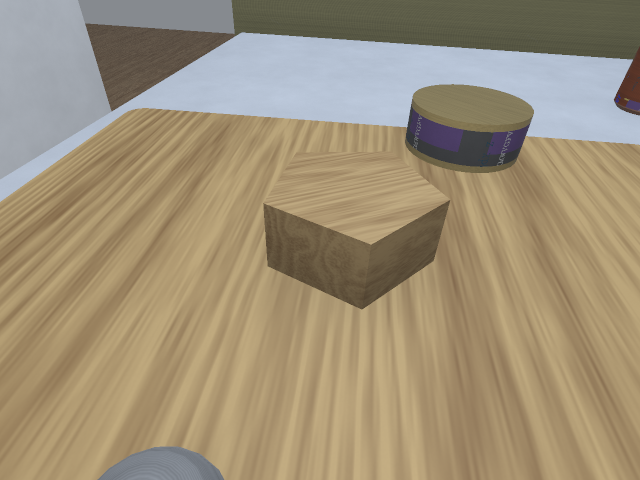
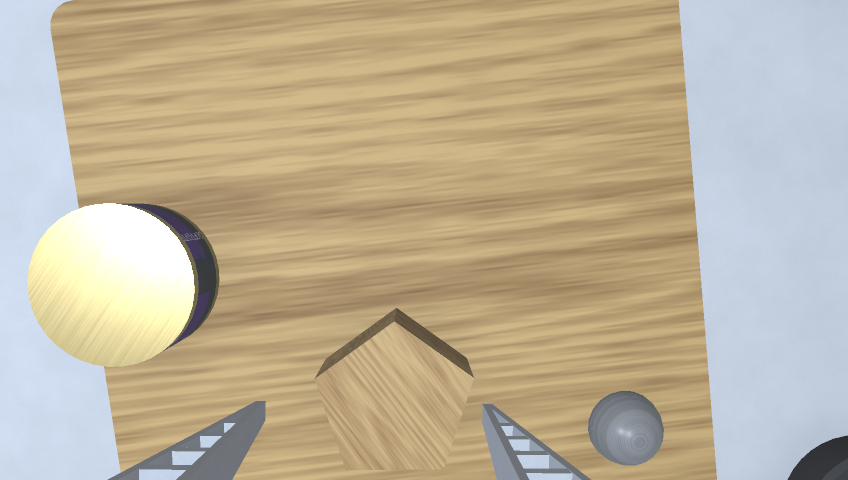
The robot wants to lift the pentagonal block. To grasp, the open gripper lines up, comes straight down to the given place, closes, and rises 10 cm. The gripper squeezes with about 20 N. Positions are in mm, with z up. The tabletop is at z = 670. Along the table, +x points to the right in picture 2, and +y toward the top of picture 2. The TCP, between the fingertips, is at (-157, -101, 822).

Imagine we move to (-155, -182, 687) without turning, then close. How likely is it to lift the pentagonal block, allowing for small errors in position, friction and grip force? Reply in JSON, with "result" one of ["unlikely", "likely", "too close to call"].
{"result": "too close to call"}
